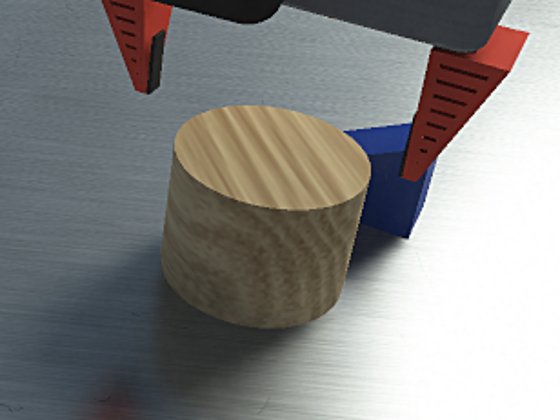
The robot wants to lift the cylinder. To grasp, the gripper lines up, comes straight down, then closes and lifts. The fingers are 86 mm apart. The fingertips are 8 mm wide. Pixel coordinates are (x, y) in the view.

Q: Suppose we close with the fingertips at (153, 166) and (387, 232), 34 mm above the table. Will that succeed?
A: Yes.
